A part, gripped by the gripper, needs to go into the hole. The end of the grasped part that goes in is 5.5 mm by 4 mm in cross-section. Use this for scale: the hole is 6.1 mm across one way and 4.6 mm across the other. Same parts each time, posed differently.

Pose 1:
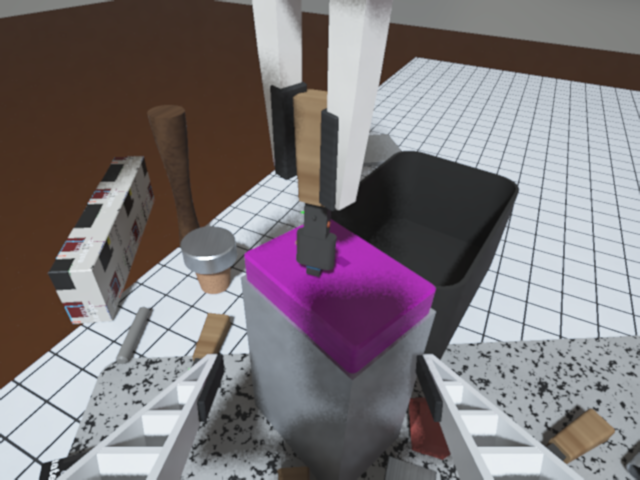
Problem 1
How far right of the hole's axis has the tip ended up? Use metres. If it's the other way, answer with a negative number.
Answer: -0.0108

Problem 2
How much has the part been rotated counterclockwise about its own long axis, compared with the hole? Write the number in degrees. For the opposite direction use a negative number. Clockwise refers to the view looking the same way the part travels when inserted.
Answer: 28

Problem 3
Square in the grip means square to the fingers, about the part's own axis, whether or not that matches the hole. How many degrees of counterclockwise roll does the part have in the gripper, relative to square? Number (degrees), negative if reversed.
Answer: 28

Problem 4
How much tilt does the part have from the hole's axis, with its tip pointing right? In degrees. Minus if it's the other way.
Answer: -1

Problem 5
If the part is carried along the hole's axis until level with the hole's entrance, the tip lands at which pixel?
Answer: [314, 277]

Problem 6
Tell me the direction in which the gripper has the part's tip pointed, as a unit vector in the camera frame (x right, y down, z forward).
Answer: [-0.05, 0.83, 0.56]

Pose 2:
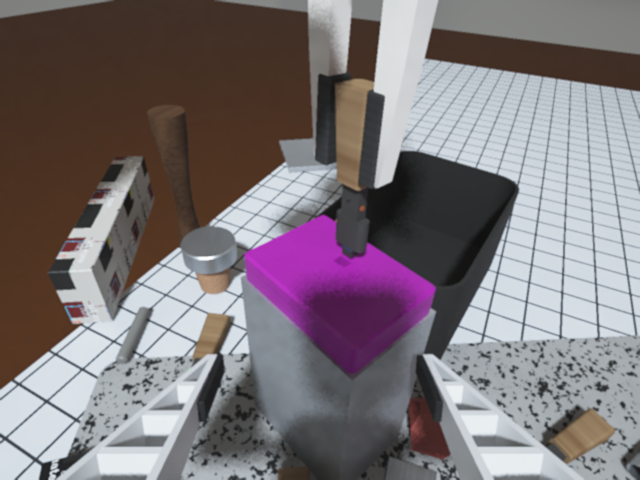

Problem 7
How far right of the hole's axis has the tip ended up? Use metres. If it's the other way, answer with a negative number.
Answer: 0.0028

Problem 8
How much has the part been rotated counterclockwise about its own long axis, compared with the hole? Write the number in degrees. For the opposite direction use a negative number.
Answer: 0

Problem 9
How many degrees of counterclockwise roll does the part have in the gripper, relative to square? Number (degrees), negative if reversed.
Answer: 0

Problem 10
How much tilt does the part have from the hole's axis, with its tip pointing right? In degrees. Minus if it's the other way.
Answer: 1

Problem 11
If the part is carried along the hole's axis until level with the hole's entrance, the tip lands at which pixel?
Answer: [349, 258]

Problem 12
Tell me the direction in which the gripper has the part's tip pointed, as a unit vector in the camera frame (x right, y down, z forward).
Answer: [-0.03, 0.83, 0.56]

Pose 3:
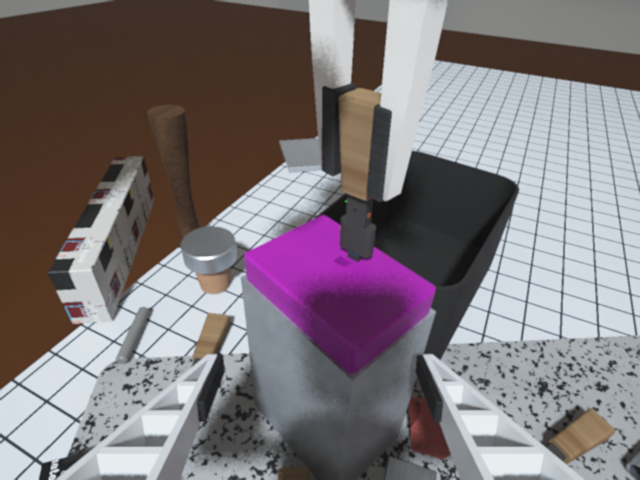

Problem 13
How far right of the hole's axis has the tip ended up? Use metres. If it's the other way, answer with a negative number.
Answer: 0.0053

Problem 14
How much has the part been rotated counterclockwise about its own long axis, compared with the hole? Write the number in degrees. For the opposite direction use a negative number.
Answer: 11

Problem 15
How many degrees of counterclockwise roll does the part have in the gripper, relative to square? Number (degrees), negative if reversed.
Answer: 11

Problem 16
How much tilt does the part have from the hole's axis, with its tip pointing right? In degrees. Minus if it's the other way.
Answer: 1

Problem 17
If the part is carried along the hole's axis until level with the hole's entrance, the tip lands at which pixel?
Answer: [355, 257]

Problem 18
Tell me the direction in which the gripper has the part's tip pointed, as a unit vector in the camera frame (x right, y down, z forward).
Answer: [-0.01, 0.78, 0.62]

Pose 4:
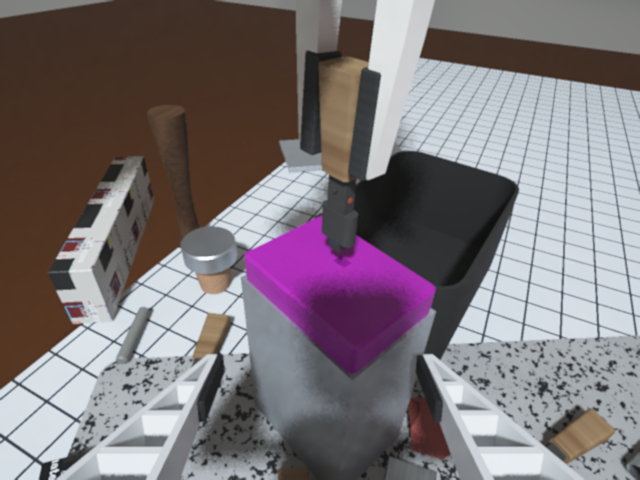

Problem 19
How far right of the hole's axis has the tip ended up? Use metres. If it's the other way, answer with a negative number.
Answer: -0.0025

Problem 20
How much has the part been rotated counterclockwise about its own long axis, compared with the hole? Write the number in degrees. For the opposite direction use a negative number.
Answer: 2

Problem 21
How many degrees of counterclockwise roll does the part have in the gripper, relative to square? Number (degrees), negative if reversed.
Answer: 1

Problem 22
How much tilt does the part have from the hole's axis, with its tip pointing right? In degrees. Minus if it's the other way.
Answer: 0

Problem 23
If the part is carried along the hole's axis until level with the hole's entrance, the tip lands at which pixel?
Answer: [335, 270]

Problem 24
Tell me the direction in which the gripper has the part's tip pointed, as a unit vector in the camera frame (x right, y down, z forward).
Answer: [-0.03, 0.79, 0.61]

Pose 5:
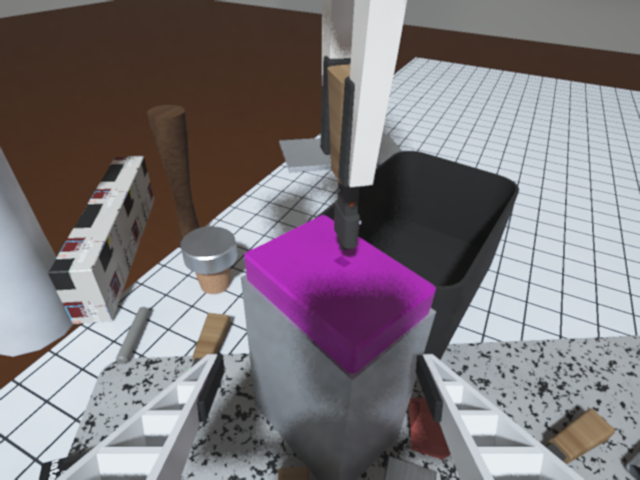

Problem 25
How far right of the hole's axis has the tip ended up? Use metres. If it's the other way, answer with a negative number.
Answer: 0.0004

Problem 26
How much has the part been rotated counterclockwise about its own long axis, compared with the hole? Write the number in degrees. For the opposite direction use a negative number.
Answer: -25

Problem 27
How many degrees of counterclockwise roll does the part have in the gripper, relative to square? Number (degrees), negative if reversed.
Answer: 3

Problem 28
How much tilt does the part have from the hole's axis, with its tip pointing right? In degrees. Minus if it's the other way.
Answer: 1

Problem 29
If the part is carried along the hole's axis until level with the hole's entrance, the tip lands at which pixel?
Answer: [343, 263]

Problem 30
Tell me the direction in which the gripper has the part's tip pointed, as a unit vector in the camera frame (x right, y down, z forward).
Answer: [-0.01, 0.76, 0.65]

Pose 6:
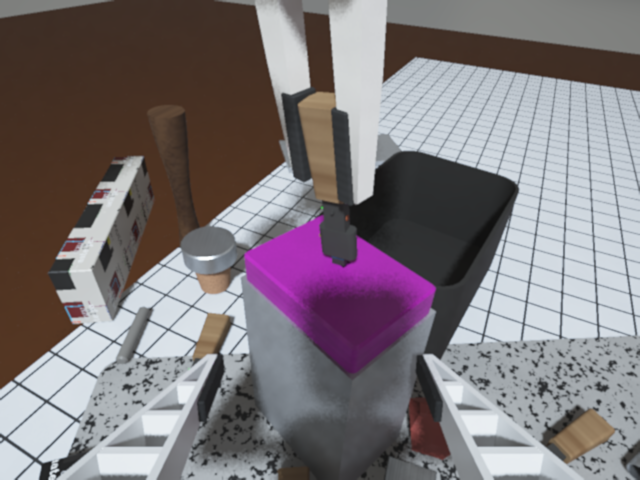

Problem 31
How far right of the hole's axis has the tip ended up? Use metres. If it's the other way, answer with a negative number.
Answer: -0.0008

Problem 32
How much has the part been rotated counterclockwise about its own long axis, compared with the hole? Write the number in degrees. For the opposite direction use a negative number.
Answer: 21

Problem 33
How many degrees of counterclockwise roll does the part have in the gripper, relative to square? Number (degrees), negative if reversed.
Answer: 21

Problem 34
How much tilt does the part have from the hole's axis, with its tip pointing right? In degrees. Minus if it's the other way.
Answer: 7

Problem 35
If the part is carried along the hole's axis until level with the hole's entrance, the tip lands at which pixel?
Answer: [340, 262]

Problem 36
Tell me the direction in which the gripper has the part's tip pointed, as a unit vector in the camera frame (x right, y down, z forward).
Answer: [0.09, 0.78, 0.62]

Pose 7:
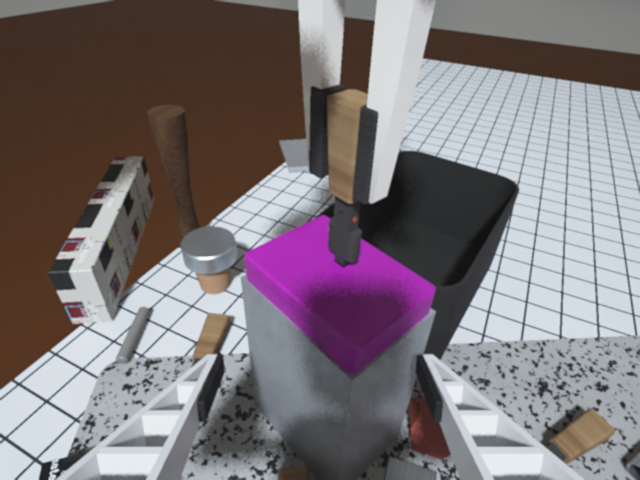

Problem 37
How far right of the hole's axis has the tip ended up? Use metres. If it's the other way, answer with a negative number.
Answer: 0.0000

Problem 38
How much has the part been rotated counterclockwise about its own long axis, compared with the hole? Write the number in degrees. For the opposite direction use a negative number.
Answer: 0

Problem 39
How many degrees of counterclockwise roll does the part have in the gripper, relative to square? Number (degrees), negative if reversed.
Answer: 0

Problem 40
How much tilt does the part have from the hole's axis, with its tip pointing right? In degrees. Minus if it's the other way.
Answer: 0

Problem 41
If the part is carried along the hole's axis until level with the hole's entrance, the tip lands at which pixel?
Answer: [342, 261]

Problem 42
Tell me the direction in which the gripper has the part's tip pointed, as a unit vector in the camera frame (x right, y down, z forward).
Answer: [-0.03, 0.79, 0.61]

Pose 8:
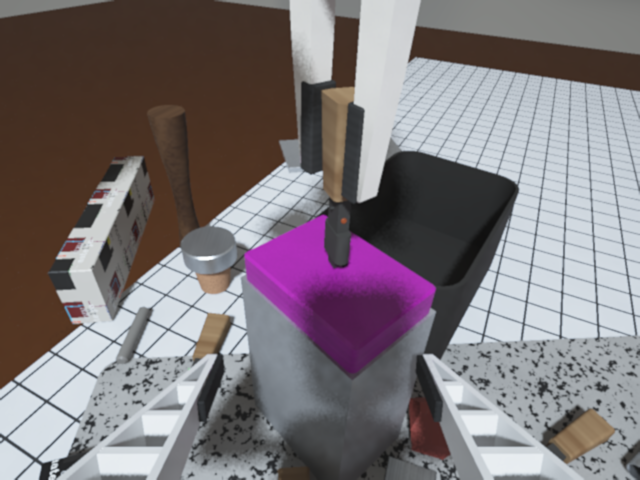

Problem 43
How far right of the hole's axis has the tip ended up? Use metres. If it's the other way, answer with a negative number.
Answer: -0.0029

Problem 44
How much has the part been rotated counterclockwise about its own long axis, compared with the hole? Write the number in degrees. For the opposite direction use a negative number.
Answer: -20

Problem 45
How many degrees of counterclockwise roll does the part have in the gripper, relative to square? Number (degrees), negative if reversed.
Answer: -16

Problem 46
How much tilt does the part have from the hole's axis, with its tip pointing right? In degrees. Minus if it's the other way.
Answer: 0

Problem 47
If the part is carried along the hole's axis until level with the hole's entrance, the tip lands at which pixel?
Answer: [334, 266]

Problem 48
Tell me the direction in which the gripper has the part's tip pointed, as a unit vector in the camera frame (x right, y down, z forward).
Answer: [-0.04, 0.81, 0.59]
